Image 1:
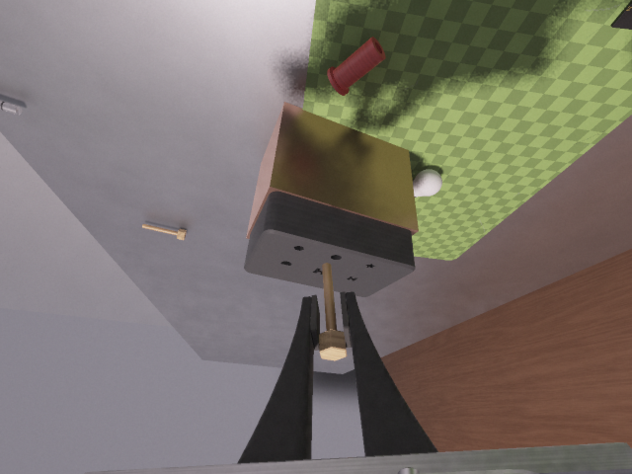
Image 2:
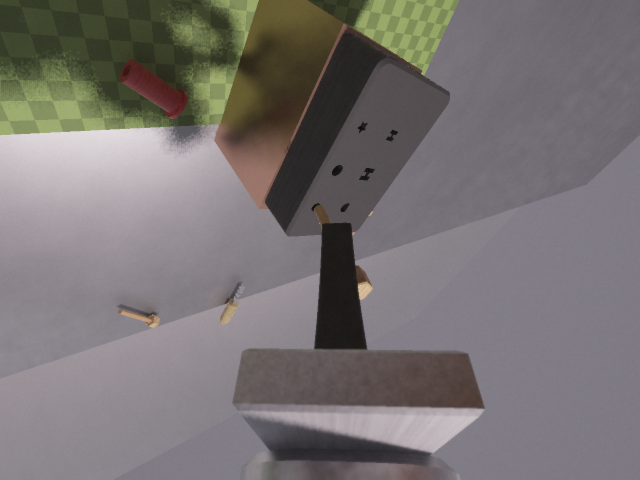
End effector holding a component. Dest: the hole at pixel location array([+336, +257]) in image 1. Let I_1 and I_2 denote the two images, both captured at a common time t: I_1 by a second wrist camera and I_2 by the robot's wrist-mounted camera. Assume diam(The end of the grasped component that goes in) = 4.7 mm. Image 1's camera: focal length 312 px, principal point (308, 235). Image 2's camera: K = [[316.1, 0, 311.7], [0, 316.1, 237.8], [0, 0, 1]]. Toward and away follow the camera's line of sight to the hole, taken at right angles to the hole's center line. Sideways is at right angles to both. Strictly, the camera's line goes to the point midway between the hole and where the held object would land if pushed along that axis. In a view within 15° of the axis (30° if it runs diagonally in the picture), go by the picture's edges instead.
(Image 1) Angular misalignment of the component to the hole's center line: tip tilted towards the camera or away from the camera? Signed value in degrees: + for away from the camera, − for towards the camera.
+15
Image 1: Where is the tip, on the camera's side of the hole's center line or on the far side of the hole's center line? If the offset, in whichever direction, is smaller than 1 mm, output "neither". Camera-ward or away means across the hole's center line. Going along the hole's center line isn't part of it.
Camera's side
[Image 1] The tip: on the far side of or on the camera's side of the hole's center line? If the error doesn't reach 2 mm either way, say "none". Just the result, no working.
Camera's side
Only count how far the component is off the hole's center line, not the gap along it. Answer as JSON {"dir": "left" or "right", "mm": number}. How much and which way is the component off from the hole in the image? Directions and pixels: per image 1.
{"dir": "left", "mm": 5.1}
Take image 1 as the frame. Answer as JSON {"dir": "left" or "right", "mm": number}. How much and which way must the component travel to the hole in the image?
{"dir": "right", "mm": 5.1}
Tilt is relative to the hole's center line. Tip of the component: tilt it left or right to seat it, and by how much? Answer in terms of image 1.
Right by 6°
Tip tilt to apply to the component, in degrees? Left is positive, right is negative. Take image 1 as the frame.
-6°
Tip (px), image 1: (326, 265)
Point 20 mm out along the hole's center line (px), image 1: (335, 289)
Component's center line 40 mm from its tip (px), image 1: (332, 337)
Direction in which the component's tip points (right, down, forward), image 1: [-0.02, -0.70, 0.72]
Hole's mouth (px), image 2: (337, 170)
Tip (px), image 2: (318, 209)
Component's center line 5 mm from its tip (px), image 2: (322, 216)
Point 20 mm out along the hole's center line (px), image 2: (361, 195)
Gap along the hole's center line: 14.8 mm
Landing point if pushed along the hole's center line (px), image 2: (302, 189)
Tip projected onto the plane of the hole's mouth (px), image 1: (327, 241)
